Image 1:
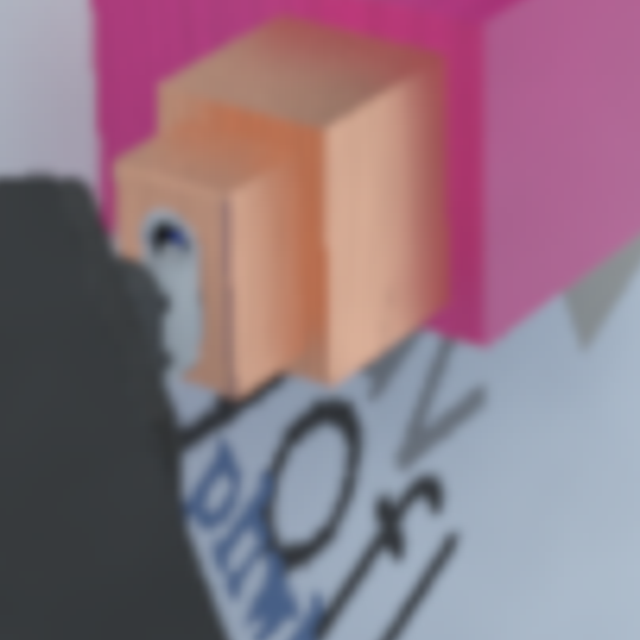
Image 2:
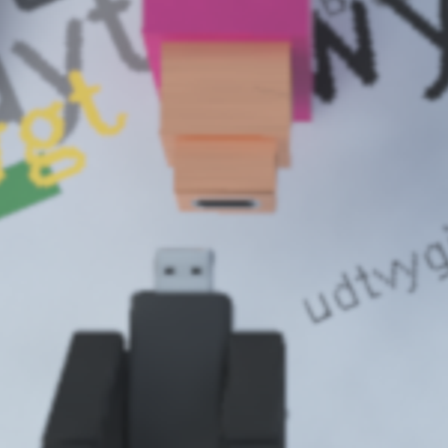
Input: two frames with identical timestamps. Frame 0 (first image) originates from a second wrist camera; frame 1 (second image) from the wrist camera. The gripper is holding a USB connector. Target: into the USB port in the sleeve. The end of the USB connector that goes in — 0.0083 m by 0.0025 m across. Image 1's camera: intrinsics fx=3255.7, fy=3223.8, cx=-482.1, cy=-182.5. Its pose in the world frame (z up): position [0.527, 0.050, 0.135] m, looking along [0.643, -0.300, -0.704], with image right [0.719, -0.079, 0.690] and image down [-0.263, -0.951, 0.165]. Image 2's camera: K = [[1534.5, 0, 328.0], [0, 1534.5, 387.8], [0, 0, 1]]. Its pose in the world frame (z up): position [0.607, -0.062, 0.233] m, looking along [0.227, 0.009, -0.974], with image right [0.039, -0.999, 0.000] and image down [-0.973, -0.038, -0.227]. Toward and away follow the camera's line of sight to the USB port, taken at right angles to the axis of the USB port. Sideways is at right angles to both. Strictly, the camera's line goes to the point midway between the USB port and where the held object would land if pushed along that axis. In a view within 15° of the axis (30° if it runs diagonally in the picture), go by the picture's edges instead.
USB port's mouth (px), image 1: [171, 282]
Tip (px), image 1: [181, 305]
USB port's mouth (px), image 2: [225, 203]
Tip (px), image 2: [184, 250]
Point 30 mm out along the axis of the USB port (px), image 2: [221, 405]
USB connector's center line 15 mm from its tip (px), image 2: [180, 355]
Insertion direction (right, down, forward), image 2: [0.01, -0.97, 0.23]
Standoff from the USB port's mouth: 9.8 mm
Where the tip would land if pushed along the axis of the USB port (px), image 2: [186, 184]
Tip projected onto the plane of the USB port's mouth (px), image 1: [274, 244]

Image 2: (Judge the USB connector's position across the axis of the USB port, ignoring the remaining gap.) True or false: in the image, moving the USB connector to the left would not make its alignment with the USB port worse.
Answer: False

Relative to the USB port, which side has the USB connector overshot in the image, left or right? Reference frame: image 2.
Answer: Left

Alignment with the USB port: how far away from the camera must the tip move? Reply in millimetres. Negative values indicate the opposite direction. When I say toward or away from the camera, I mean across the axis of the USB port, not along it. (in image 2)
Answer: 7.4

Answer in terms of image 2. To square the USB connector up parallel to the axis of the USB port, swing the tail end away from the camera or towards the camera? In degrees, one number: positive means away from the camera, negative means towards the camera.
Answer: 0

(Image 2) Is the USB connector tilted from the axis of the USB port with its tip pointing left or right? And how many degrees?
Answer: Right, 1 degree

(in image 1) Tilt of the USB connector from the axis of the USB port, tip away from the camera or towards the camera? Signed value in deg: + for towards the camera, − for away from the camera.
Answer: 0
